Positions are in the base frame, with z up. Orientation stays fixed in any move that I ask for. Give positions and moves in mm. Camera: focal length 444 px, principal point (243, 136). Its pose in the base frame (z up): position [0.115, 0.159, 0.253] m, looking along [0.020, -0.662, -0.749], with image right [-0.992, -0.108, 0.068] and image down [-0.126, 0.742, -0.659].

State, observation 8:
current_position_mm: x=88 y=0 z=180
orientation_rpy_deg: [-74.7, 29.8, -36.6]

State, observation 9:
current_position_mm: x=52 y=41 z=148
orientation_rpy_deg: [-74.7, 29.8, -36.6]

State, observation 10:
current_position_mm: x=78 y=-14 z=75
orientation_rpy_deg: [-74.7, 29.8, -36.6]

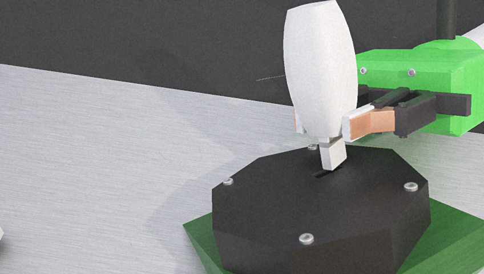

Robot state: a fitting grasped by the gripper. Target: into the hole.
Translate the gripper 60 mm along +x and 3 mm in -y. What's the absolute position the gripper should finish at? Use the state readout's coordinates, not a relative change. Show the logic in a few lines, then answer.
Now at x=78 y=-14 z=75
Move by x=60 y=-3 z=0
x: 78 + 60 = 138
y: -14 - 3 = -17
z: 75 + 0 = 75
=> x=138 y=-17 z=75
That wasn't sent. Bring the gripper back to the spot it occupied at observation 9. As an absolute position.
x=52 y=41 z=148
